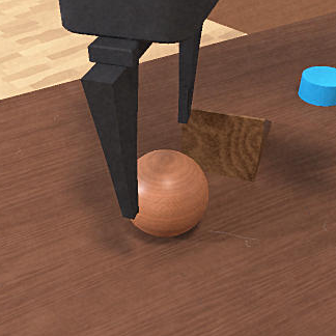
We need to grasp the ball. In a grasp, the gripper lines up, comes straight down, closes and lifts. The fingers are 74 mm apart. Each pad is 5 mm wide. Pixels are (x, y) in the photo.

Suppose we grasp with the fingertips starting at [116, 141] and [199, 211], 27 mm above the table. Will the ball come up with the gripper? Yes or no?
Yes
